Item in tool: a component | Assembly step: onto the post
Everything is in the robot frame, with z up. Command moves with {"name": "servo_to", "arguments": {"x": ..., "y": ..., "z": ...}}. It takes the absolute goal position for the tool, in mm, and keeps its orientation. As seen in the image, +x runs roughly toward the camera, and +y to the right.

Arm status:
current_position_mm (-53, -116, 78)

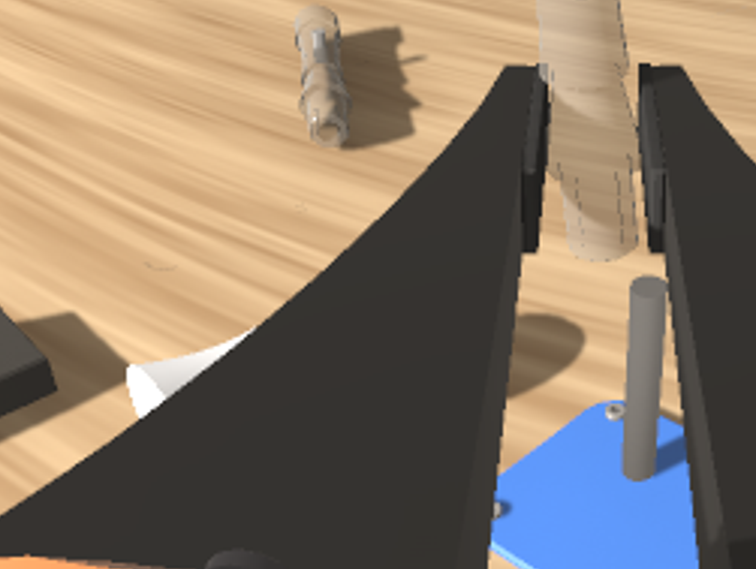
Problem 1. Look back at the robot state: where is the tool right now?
(-53, -116, 78)
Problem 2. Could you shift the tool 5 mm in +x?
{"name": "servo_to", "arguments": {"x": -48, "y": -116, "z": 78}}
